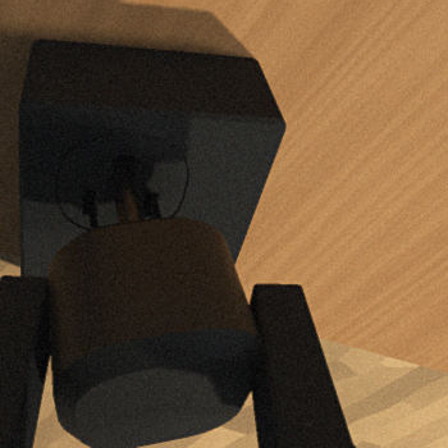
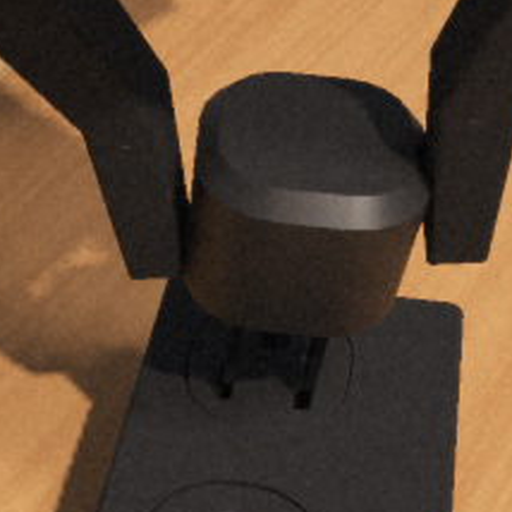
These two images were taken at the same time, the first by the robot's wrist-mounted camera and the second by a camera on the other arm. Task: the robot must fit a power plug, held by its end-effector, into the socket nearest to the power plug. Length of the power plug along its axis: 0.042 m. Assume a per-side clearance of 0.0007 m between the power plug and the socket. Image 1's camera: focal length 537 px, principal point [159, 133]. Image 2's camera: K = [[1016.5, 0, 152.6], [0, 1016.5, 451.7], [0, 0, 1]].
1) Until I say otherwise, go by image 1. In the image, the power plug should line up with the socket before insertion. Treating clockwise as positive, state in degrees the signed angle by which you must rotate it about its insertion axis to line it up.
+7°

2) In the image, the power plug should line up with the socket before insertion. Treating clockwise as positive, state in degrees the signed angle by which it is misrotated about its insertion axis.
-7°

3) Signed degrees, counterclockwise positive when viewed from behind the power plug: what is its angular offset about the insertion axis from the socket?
+7

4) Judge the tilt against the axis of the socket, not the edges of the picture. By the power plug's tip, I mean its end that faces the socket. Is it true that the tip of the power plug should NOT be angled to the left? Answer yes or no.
yes

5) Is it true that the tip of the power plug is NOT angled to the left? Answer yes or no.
no

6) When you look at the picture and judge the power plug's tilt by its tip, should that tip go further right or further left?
The tip should go further right.
